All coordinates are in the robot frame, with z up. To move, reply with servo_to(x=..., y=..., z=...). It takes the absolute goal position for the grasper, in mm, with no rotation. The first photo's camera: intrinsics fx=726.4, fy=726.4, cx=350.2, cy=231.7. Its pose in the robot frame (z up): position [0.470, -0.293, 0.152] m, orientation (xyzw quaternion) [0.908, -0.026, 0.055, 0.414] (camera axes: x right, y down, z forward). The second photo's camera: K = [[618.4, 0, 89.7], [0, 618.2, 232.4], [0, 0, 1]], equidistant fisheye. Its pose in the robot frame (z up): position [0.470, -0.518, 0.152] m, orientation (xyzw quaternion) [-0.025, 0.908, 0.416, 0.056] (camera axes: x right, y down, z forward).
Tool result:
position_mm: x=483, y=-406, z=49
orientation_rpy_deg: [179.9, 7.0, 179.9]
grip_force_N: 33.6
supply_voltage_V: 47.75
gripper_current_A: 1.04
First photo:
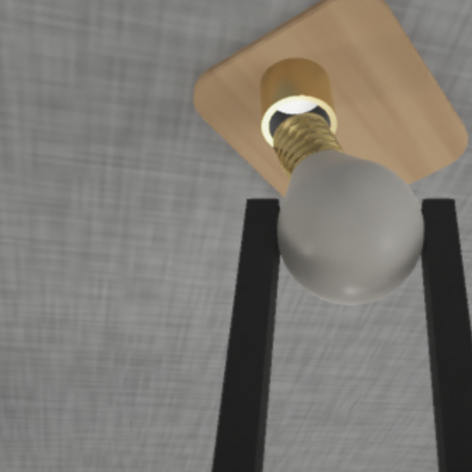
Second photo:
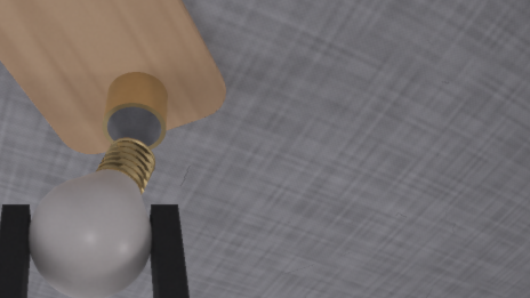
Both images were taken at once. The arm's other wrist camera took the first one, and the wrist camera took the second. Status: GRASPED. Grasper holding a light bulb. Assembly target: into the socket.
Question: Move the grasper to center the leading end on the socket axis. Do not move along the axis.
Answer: servo_to(x=483, y=-410, z=49)

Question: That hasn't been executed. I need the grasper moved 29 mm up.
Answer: servo_to(x=483, y=-406, z=78)
